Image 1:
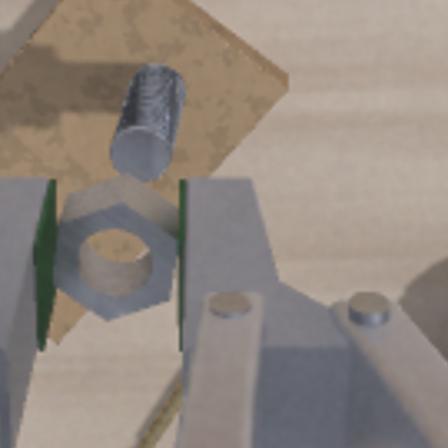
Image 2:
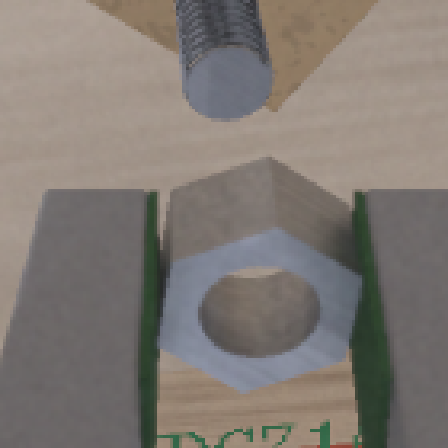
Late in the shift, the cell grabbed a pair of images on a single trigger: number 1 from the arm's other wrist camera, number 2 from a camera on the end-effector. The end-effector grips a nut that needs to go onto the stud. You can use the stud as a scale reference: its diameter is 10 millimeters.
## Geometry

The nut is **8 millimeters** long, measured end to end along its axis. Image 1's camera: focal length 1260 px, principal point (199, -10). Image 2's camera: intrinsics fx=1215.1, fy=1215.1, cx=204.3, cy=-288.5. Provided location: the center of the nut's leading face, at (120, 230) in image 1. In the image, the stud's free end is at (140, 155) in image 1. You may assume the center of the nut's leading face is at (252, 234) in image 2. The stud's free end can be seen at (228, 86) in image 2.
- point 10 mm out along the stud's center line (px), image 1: (131, 187)
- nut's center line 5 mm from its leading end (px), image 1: (117, 249)
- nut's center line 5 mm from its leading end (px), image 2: (256, 279)
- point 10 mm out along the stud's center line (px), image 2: (238, 151)
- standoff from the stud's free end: 21.4 mm
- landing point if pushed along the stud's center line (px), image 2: (229, 81)
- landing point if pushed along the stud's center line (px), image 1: (139, 159)
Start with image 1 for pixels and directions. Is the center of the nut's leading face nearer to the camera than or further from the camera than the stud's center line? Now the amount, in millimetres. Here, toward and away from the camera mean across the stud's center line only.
0.6 mm further
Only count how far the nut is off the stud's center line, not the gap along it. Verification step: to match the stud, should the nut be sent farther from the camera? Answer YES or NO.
NO
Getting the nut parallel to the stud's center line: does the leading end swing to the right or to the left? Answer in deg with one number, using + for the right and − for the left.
3
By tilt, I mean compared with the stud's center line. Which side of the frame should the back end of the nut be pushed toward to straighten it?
Left
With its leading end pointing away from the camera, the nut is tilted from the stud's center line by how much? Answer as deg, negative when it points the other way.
1
